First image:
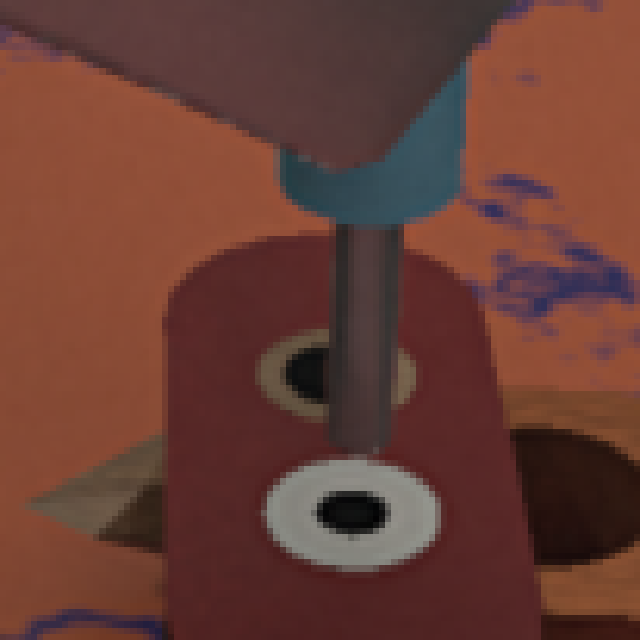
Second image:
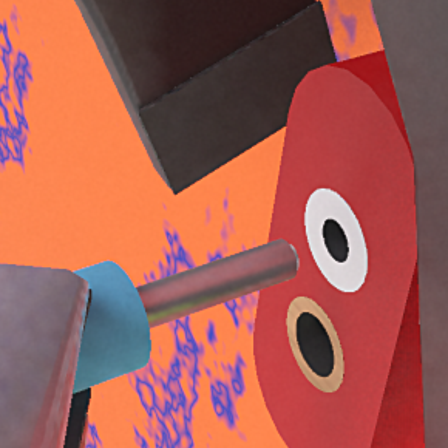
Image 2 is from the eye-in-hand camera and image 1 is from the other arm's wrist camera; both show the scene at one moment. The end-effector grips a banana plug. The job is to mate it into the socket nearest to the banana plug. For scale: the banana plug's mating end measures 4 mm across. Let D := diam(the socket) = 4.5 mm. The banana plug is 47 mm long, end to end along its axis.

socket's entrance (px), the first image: (352, 513)
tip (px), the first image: (358, 442)
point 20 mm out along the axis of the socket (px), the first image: (364, 228)
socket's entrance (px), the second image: (335, 240)
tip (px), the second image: (291, 257)
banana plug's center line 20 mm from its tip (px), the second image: (103, 321)
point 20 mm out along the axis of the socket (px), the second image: (154, 302)
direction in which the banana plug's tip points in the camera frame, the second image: [0.80, -0.28, 0.53]
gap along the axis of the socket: 5.0 mm
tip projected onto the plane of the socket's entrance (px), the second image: (333, 242)
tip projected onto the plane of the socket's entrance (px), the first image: (356, 508)
